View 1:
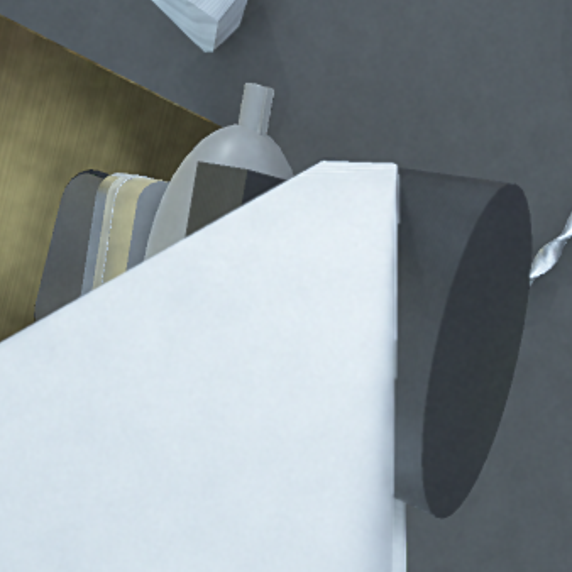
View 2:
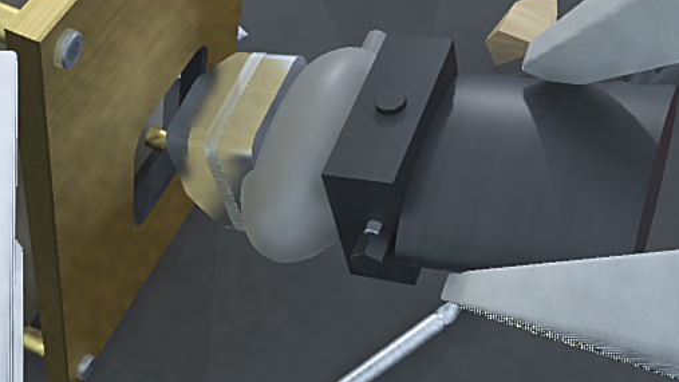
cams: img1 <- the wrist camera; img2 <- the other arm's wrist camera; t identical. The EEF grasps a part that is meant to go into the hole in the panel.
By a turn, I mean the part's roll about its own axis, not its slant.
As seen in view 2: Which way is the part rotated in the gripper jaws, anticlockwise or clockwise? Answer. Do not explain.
Clockwise
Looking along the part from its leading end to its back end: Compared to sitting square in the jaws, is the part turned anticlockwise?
Yes
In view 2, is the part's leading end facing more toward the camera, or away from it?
Away
